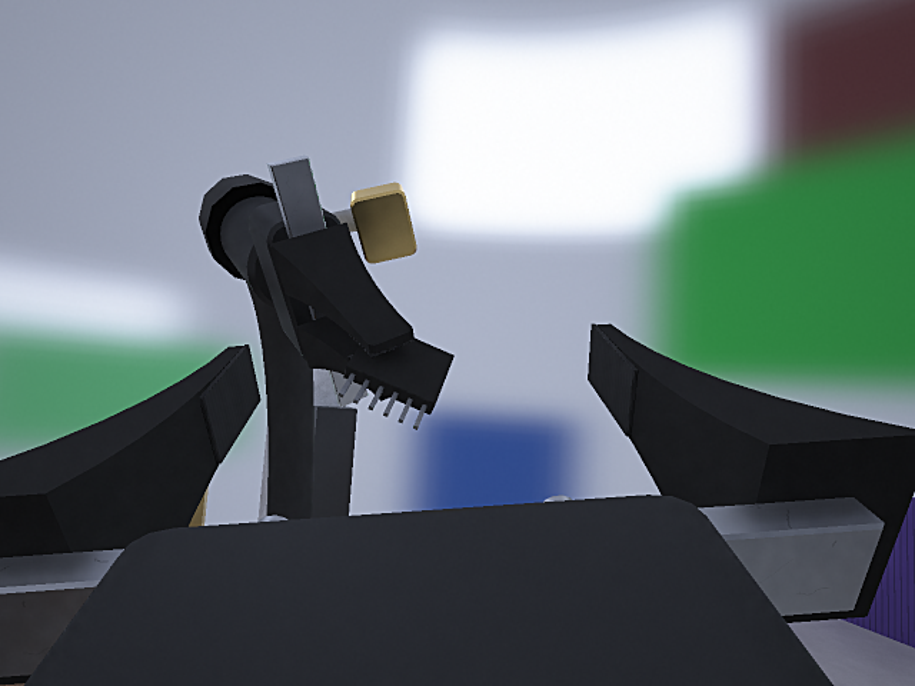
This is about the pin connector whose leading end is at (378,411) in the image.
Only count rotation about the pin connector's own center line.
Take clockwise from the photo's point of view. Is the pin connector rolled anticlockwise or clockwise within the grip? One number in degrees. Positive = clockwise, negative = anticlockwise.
+27
